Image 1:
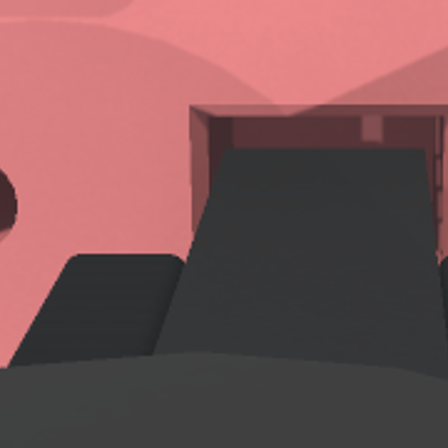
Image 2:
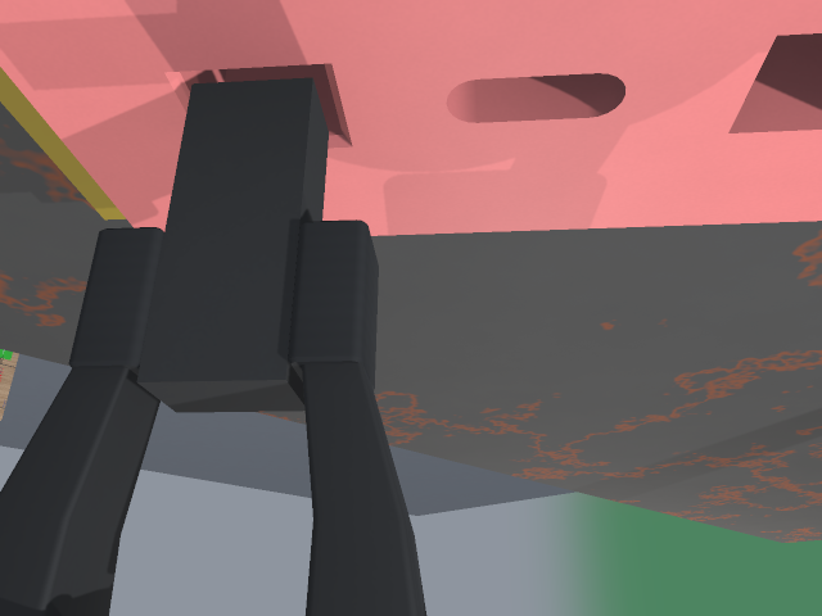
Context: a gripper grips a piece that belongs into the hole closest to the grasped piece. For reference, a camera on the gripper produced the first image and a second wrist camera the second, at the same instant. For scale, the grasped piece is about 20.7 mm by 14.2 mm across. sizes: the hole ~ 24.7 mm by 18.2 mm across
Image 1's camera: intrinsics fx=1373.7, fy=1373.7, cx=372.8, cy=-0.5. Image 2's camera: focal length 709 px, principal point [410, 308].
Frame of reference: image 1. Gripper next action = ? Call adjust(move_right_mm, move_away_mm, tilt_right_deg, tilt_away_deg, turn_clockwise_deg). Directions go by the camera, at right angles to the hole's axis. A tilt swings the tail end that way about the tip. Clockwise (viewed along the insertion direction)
adjust(0.0, -1.0, 0, 0, 0)
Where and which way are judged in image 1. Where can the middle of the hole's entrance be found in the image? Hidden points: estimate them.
[325, 204]
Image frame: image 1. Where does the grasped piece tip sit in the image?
[325, 213]
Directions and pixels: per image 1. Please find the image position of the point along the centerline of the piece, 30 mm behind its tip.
[312, 340]
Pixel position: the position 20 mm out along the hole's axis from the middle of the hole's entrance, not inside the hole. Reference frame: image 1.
[318, 280]
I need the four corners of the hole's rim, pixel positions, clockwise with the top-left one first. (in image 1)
[205, 120], [444, 120], [443, 286], [209, 286]
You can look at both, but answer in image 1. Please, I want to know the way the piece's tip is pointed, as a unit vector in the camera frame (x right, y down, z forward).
[0.00, -0.20, 0.98]
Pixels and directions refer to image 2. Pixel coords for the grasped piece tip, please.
[263, 109]
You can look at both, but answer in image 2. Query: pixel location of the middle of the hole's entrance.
[264, 112]
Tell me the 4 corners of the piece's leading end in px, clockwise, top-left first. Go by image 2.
[192, 83], [313, 77], [329, 132], [219, 137]
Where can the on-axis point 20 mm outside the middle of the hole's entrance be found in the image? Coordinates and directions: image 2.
[252, 207]
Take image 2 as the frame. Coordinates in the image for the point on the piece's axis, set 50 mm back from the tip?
[229, 377]
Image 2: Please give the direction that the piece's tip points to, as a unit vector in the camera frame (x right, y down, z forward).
[0.01, -0.90, 0.43]
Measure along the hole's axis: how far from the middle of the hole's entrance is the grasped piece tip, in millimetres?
0.2 mm
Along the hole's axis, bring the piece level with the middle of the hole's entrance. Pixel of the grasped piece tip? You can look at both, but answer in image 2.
[263, 108]
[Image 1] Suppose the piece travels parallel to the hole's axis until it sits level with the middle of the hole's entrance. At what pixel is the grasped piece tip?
[325, 213]
